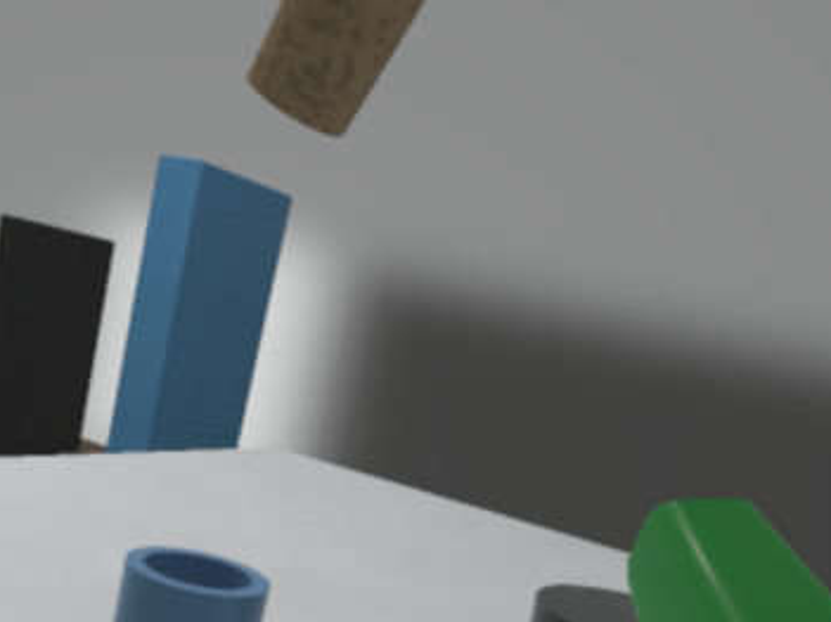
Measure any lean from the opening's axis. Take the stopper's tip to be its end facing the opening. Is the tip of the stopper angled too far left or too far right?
Too far left
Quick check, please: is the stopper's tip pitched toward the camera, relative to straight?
No
